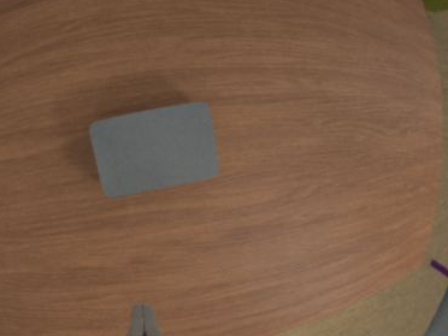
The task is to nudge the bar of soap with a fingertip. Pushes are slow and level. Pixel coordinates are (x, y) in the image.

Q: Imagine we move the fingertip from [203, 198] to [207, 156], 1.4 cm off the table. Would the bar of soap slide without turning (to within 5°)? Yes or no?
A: No

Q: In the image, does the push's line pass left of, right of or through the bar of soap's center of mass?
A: Right of it

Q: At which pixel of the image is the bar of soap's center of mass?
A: [154, 147]

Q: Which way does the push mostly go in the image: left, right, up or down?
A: up
